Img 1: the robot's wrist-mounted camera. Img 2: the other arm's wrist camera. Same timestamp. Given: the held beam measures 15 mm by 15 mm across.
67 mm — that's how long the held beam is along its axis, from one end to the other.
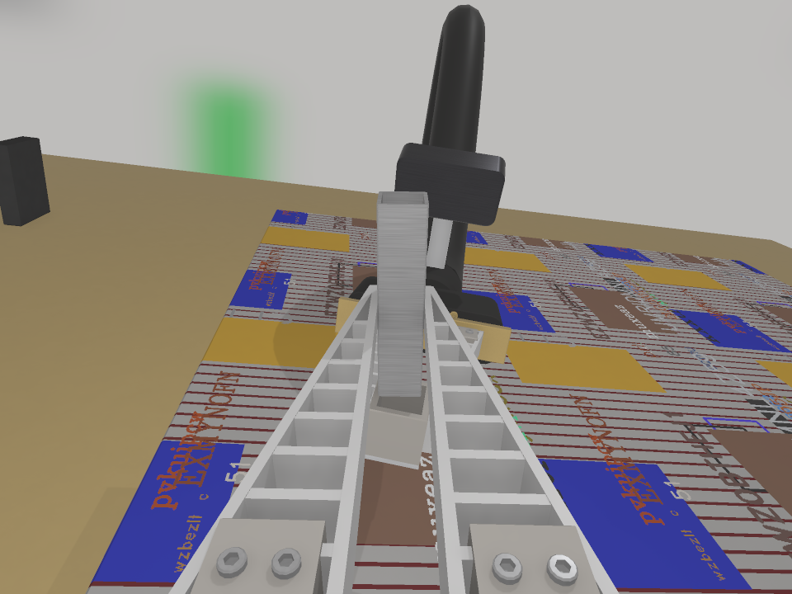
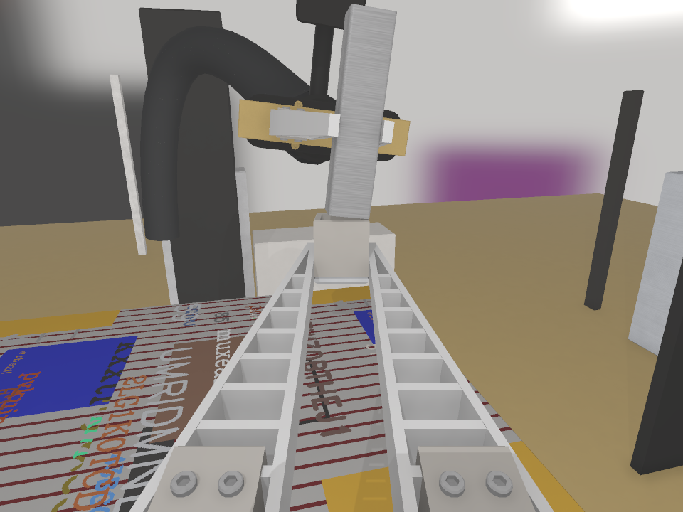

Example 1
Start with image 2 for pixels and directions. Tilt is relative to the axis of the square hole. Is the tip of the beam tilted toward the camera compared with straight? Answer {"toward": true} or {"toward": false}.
{"toward": false}
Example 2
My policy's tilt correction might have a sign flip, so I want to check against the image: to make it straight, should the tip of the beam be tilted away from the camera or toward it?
The tip should be tilted toward the camera.
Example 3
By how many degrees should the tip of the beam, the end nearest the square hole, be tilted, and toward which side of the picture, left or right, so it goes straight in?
6.5° to the right
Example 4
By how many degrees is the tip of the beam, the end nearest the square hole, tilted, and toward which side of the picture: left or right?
6.5° to the left
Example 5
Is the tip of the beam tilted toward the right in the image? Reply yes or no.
no
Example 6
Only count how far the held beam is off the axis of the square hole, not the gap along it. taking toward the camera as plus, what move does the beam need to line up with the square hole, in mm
-4.2 mm
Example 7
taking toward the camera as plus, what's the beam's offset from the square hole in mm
+4.2 mm
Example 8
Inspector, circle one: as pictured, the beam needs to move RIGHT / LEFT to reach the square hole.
Left
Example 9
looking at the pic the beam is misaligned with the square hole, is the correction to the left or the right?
to the left
